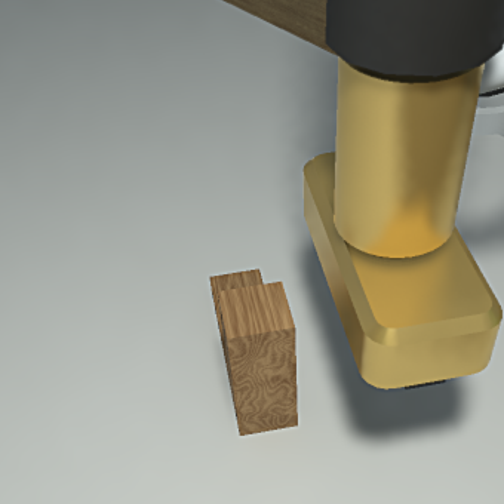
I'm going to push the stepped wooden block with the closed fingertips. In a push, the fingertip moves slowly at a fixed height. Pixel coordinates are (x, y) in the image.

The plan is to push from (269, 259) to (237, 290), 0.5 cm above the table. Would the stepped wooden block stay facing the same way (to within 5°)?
No.
